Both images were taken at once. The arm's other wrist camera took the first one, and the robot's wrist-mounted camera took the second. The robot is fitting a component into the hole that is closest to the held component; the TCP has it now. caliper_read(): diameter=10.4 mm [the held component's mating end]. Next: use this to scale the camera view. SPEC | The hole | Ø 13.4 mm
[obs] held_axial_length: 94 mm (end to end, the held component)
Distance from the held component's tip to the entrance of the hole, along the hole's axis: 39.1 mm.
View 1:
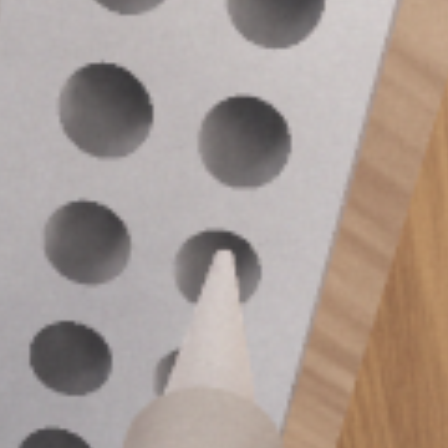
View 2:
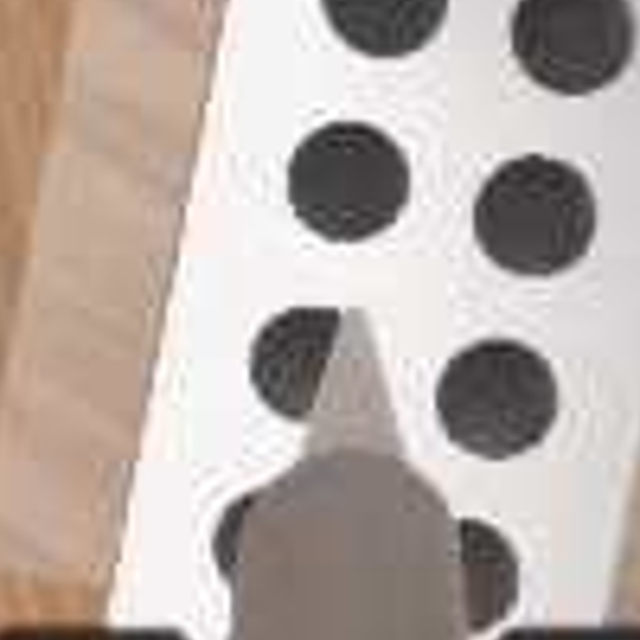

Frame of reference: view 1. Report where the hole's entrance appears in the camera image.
(244, 143)
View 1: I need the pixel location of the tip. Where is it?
(224, 257)
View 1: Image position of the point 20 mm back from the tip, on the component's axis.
(216, 336)
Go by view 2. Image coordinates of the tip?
(356, 314)
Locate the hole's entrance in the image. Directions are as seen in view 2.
(347, 182)
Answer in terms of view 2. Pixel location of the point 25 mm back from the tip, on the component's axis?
(353, 437)
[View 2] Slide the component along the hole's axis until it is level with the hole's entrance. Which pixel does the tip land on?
(360, 180)
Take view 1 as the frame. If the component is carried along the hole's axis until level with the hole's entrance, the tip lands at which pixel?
(235, 144)
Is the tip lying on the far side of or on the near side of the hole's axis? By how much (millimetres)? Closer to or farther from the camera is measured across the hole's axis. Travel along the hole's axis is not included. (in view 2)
0.2 mm to the near side
